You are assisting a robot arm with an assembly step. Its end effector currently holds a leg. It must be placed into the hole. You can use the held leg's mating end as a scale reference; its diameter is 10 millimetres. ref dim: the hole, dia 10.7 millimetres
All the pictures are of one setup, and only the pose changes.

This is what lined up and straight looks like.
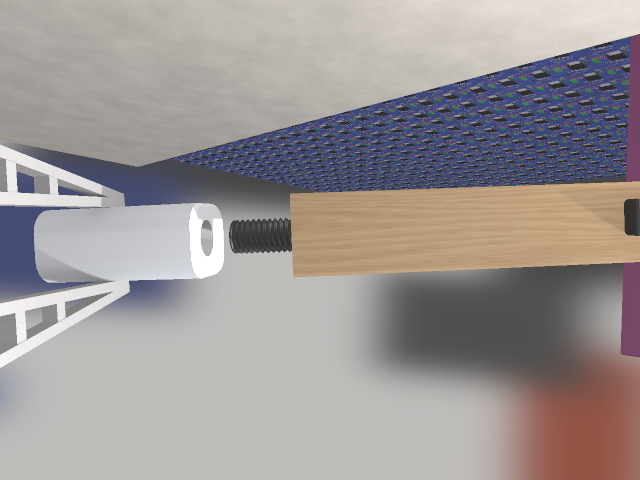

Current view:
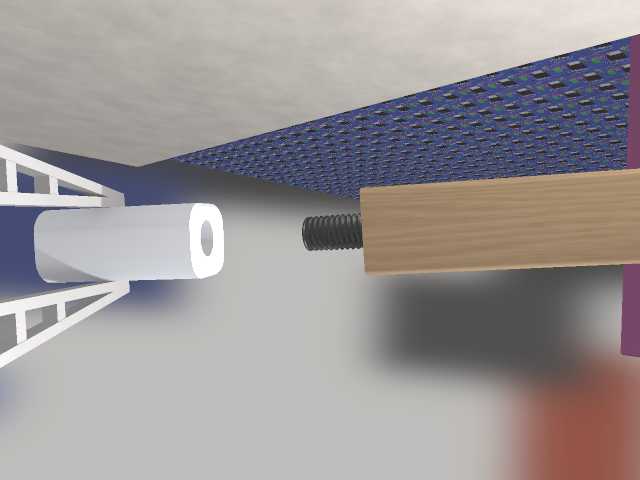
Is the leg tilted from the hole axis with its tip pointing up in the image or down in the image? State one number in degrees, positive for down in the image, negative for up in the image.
1

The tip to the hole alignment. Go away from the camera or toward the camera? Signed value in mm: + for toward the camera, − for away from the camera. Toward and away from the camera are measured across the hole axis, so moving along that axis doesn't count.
0.3

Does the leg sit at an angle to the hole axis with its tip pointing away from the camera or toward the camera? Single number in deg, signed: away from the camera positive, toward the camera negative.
12

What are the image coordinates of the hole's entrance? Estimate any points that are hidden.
(207, 238)

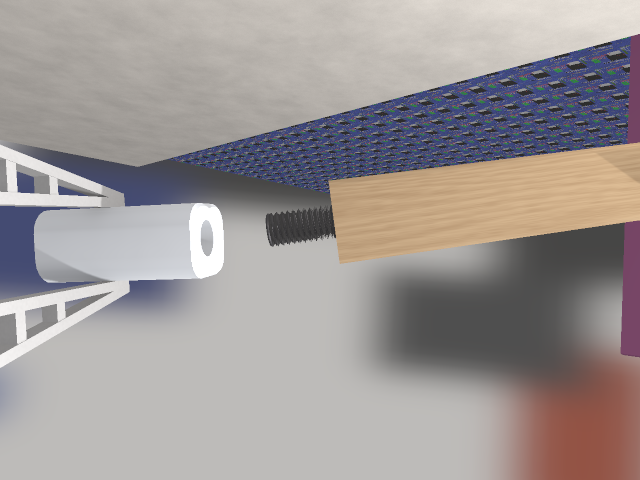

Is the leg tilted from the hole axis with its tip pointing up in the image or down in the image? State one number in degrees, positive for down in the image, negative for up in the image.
5

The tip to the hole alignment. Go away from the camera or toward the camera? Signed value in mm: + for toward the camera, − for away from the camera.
-0.1

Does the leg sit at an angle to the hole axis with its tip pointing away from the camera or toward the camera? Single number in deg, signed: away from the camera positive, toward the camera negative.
-5

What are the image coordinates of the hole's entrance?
(207, 238)

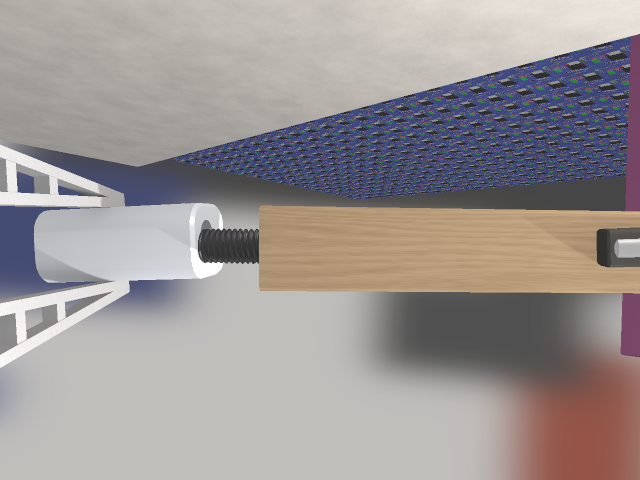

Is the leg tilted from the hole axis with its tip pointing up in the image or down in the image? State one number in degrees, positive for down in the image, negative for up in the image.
-3

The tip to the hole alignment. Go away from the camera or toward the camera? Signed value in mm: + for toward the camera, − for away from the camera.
-4.0

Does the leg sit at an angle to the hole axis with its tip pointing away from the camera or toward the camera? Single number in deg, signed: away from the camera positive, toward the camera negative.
0

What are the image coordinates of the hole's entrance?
(207, 238)

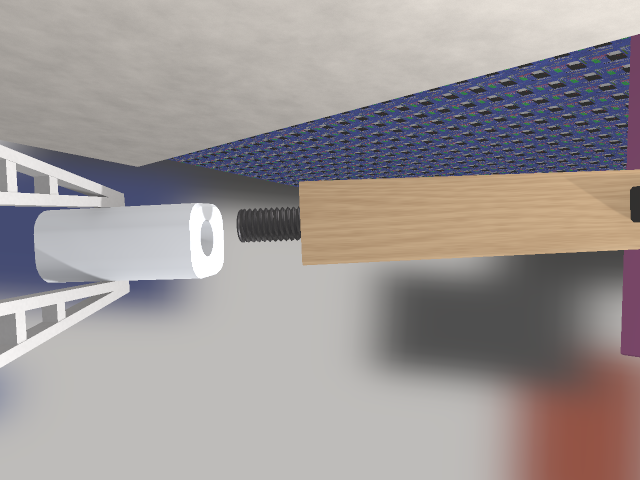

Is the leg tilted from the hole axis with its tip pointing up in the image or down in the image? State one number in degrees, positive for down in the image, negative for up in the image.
0

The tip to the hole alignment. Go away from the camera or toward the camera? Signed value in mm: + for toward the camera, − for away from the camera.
-0.2

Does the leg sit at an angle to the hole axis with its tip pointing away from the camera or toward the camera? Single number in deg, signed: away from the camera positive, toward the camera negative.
-1

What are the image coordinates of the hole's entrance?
(207, 238)

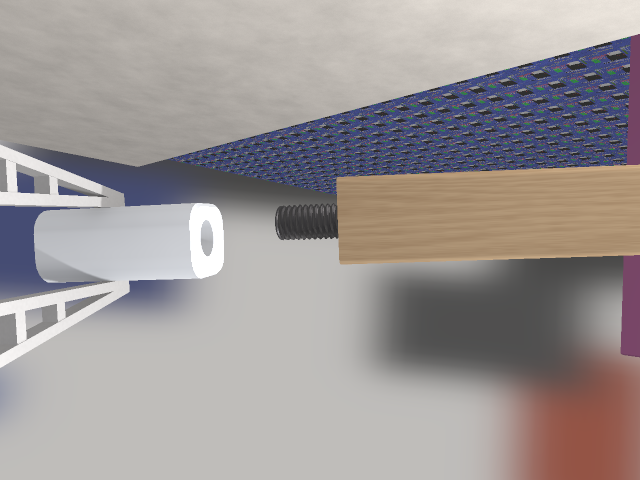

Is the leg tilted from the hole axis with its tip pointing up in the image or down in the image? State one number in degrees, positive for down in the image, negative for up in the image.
0

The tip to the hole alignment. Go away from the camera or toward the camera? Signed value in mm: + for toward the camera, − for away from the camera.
-1.9

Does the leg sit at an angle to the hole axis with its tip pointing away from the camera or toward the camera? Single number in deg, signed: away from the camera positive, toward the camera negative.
6

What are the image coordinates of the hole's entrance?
(207, 238)

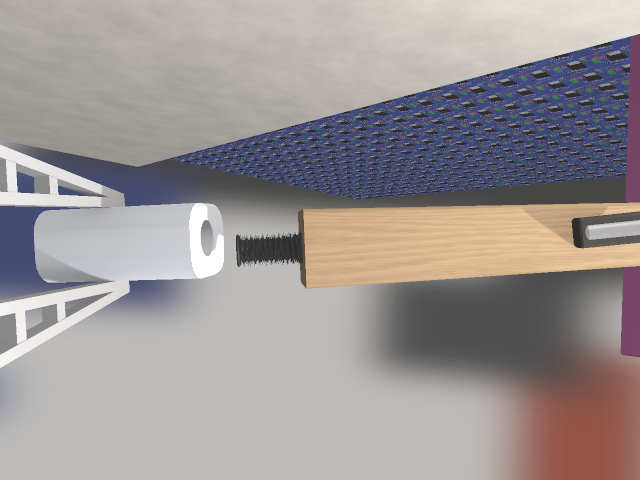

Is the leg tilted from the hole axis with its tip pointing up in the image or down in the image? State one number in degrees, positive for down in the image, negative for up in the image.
0

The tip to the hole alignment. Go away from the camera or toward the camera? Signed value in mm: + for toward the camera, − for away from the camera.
2.8

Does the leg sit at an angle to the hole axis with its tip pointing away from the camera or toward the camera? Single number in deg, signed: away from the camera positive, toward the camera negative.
-15

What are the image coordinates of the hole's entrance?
(207, 238)

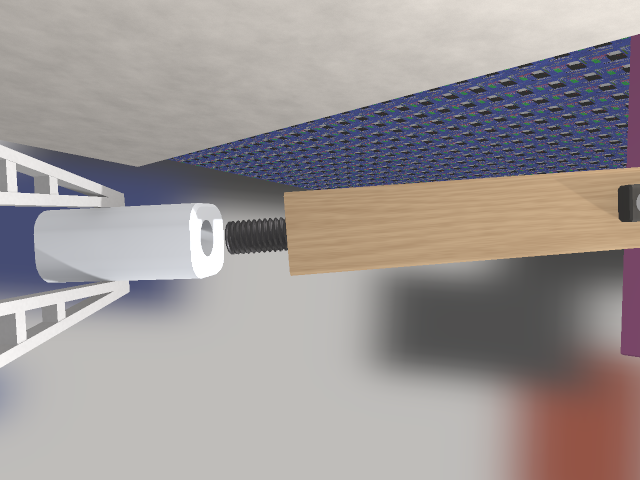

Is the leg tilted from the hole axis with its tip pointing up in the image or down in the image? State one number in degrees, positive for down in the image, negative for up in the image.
2

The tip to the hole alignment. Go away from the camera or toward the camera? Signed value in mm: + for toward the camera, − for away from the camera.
0.1

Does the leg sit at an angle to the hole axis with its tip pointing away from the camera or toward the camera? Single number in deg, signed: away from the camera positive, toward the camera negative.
0

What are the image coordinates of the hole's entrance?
(207, 238)
